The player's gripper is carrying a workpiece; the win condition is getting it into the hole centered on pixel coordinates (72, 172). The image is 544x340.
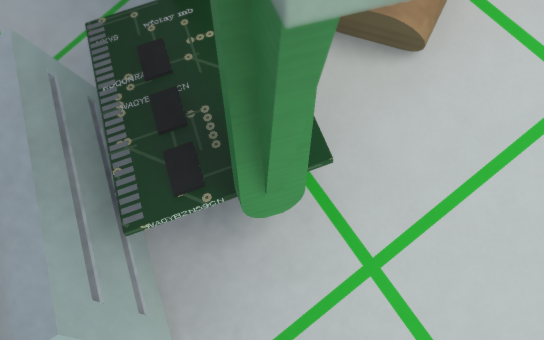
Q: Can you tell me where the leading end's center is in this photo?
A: (102, 116)
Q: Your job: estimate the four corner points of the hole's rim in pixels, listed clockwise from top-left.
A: (48, 71), (55, 75), (101, 300), (93, 298)
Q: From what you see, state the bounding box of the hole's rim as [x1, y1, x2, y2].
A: [48, 71, 101, 300]
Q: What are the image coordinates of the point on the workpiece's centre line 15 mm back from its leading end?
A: (174, 92)
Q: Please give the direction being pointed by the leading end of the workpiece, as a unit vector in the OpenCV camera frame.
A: [-0.94, 0.32, -0.10]
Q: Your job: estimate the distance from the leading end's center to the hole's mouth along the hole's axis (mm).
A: 11.5
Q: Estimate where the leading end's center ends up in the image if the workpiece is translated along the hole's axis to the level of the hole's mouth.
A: (56, 145)
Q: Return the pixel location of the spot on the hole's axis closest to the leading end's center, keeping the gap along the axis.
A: (118, 143)
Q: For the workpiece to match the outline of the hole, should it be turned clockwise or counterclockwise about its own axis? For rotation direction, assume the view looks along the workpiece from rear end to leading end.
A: counterclockwise
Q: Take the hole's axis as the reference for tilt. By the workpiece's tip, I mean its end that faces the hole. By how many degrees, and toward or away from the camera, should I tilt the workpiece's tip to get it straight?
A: 13 degrees, away from the camera.
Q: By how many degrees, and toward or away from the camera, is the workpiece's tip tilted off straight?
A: 13 degrees, toward the camera.
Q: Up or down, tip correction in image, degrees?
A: Down 13°
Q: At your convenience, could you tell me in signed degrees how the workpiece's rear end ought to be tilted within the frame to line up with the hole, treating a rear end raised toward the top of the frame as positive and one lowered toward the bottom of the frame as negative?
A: +13°
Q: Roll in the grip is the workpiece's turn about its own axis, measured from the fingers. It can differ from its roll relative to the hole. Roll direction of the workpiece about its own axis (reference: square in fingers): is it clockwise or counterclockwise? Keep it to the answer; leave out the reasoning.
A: counterclockwise
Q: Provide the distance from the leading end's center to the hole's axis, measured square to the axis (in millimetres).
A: 6.3
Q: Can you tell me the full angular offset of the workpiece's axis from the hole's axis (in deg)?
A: 18
